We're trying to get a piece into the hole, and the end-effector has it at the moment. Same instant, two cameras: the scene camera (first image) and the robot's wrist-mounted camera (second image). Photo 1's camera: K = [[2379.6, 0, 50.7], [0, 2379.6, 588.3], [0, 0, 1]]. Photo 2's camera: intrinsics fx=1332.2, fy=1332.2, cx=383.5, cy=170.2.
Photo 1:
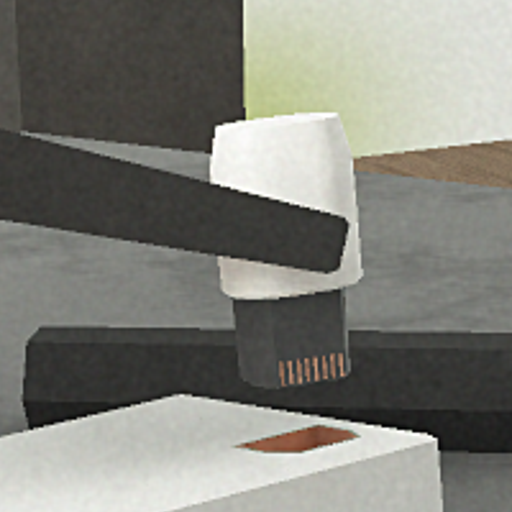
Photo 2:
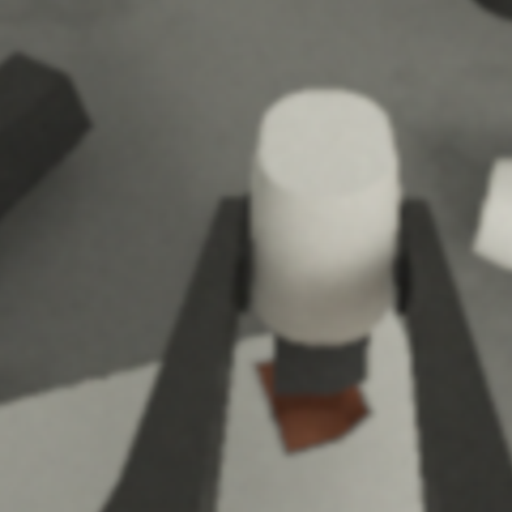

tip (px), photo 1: (300, 377)
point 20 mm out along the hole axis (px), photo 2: (314, 303)
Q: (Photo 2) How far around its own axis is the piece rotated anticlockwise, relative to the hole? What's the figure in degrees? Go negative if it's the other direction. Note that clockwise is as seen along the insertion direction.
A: -20
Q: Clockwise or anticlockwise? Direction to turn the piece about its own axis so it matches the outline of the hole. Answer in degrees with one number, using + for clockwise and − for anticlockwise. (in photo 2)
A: -20
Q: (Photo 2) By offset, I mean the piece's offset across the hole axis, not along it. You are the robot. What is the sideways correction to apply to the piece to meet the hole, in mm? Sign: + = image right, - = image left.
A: -0.9 mm
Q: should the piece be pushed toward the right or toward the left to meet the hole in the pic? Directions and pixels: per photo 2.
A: toward the left
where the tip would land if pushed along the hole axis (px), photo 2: (320, 393)
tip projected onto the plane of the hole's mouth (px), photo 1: (306, 441)
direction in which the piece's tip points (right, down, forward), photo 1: [0.12, 0.96, 0.26]
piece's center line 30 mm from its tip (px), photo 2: (324, 193)
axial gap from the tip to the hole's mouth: 9.9 mm
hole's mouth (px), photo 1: (302, 440)
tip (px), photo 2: (321, 349)
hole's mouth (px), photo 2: (314, 395)
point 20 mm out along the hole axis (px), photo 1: (290, 310)
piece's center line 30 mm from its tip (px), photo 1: (282, 178)
